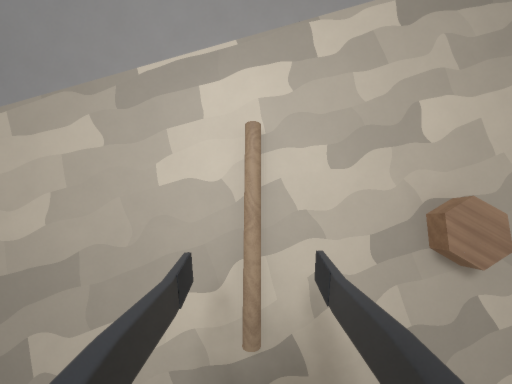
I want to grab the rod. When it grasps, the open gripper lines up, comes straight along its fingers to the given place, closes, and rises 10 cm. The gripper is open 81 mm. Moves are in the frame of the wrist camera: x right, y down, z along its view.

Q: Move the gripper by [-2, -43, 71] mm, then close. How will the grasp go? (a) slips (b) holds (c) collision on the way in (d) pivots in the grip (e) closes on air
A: b
